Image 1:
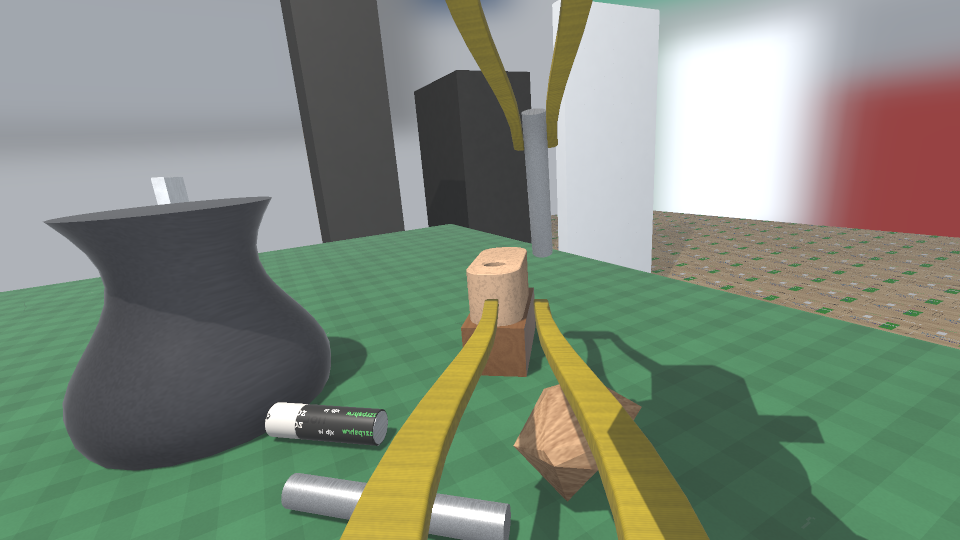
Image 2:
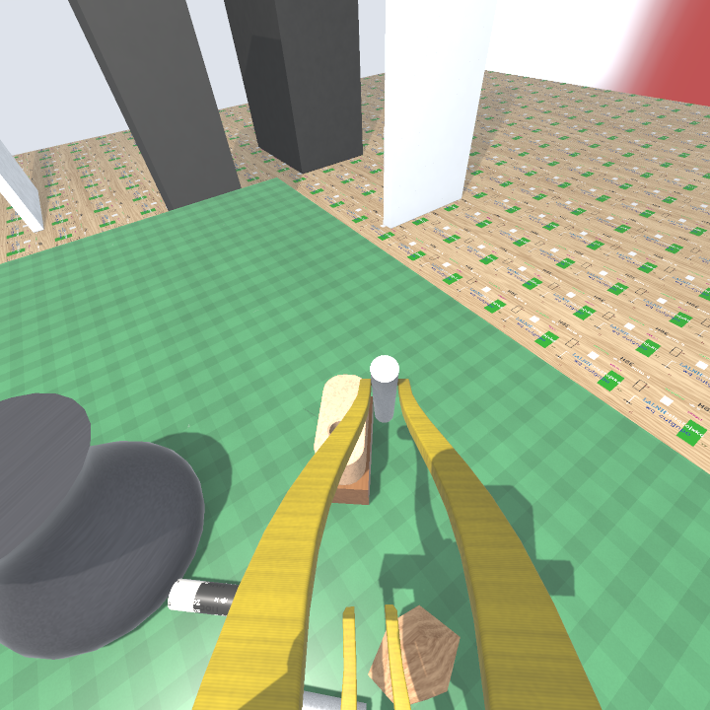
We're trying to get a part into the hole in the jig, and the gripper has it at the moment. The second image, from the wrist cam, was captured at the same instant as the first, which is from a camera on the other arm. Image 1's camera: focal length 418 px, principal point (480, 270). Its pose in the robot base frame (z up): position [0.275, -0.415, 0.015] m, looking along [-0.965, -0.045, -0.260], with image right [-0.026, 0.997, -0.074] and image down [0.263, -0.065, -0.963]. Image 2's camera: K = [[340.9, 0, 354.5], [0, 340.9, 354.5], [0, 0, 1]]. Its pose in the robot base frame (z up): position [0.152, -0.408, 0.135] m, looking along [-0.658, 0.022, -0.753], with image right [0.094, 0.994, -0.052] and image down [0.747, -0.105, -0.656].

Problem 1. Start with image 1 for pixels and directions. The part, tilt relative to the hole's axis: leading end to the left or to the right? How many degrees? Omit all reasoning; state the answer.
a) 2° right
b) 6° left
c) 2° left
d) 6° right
a

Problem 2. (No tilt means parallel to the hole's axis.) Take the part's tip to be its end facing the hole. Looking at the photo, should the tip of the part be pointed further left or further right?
It should be pointed further left.

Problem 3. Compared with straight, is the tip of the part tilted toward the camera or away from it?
The tip is tilted 18° away from the camera.

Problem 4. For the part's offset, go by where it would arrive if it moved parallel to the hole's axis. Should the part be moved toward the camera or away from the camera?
toward the camera
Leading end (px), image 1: (542, 252)
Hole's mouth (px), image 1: (494, 263)
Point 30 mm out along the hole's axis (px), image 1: (490, 208)
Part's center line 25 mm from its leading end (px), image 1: (539, 211)
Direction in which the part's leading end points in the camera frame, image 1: [0.13, 0.83, 0.55]
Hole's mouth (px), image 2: (339, 429)
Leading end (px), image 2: (384, 413)
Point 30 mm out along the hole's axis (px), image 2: (334, 400)
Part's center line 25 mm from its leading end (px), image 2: (384, 402)
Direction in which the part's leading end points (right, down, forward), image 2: [0.08, 0.38, 0.92]
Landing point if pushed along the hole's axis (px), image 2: (384, 416)
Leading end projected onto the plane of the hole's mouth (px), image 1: (542, 257)

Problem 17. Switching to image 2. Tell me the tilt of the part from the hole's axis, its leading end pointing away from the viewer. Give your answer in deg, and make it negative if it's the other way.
18

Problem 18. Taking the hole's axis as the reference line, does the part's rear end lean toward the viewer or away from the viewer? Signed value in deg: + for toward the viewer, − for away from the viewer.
18
